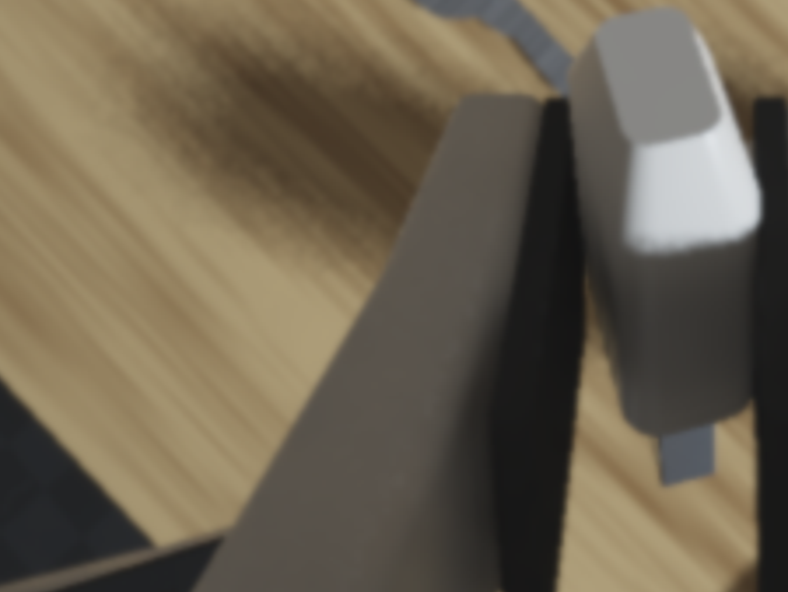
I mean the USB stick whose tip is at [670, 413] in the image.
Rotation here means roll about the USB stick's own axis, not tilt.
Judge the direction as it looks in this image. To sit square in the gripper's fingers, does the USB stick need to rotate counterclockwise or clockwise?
Clockwise

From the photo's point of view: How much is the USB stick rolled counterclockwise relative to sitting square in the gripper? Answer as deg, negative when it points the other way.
+16

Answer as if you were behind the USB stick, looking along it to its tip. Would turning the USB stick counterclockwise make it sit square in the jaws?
No
